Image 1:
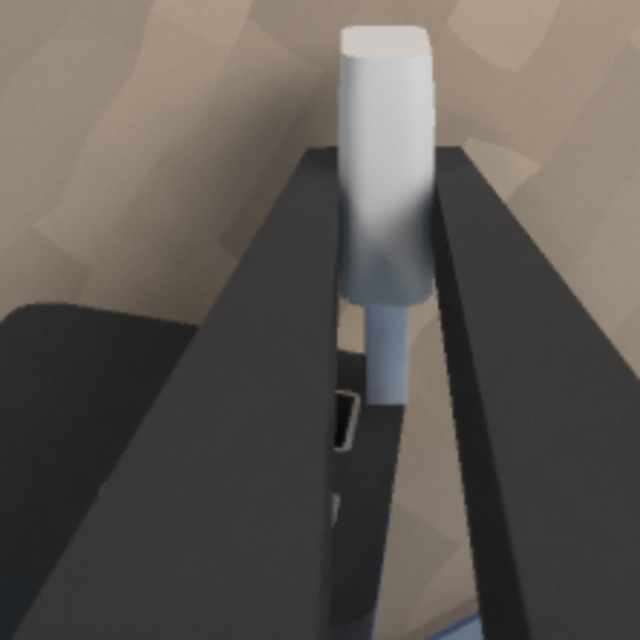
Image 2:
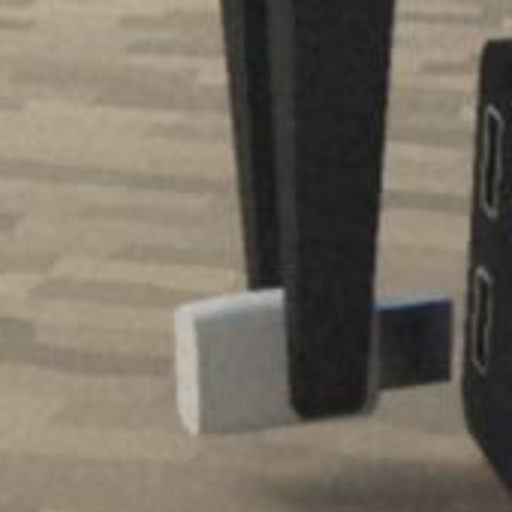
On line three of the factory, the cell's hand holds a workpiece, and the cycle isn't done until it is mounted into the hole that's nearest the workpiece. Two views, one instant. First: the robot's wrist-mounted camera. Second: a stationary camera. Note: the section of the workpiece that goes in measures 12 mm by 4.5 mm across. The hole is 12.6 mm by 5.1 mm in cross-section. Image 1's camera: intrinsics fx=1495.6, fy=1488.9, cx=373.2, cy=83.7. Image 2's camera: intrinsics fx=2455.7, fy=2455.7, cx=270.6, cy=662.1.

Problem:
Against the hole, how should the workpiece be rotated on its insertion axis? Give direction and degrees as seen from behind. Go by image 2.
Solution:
Clockwise 5.4°
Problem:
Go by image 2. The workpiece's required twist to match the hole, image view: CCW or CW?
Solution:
CW
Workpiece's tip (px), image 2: [446, 336]
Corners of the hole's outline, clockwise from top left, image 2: [479, 270], [490, 284], [484, 371], [474, 357]
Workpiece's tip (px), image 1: [385, 382]
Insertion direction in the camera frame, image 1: [-0.14, 0.96, 0.24]
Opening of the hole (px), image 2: [482, 321]
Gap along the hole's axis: 3.2 mm
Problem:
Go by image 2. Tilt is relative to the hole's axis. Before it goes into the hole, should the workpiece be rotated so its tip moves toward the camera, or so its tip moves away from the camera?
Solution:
It should be rotated so its tip moves toward the camera.
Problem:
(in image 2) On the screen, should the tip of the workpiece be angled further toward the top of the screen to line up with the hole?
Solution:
No
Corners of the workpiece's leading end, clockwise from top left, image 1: [364, 359], [404, 359], [408, 406], [365, 406]
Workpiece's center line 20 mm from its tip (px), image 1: [385, 206]
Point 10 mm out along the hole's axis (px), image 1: [339, 331]
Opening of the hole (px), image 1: [326, 417]
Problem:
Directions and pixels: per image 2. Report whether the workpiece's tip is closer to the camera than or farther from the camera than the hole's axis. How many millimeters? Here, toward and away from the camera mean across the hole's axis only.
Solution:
6.8 mm farther
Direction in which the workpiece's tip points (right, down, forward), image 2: [0.94, -0.16, 0.31]
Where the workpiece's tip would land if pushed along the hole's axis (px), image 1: [381, 409]
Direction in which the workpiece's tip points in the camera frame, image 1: [0.00, 0.97, 0.22]
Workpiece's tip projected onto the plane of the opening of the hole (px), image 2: [469, 334]
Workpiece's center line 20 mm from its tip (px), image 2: [311, 354]
